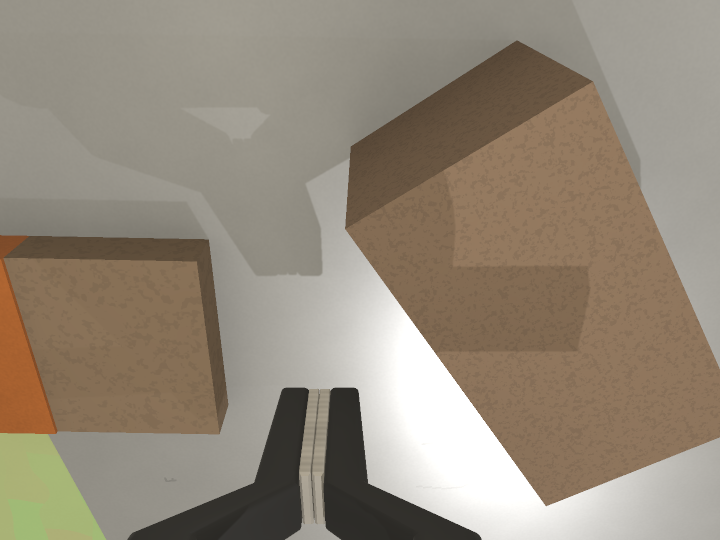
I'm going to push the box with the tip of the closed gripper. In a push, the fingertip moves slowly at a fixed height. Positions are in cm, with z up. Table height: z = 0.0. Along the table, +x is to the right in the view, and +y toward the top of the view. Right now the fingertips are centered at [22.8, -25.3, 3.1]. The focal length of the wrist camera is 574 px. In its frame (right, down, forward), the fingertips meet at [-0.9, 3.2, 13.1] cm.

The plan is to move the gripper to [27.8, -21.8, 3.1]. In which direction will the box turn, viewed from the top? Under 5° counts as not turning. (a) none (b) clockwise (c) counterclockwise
a

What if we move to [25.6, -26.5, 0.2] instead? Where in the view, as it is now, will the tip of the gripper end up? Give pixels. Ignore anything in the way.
[426, 373]

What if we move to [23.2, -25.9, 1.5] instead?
[342, 388]

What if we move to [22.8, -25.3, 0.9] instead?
[326, 353]
